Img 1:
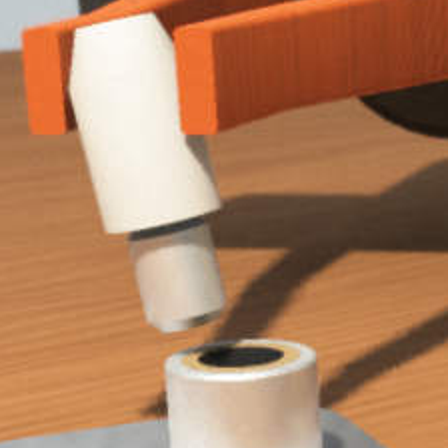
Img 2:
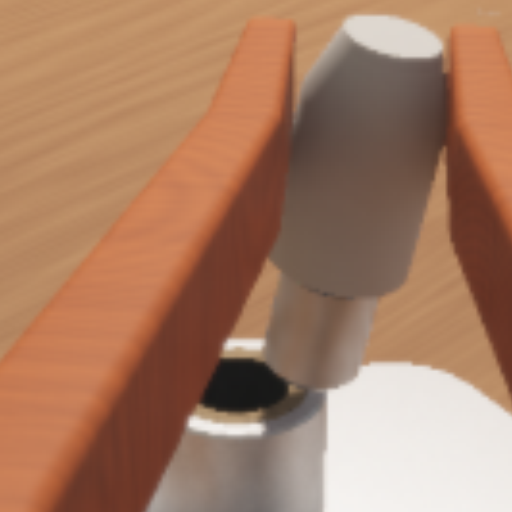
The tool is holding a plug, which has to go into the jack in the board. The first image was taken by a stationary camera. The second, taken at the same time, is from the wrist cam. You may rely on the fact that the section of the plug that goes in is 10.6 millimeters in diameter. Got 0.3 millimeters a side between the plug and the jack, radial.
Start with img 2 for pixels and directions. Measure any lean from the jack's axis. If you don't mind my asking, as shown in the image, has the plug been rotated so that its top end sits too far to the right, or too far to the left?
Its top end sits 11° too far to the right.
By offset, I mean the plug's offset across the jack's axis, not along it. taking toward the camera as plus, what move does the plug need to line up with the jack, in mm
-3 mm
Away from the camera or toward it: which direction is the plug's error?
Toward the camera.
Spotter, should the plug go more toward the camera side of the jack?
No
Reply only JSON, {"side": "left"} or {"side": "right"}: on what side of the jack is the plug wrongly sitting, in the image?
{"side": "right"}
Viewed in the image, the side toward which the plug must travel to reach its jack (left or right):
Left
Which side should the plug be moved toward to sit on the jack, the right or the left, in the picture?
left
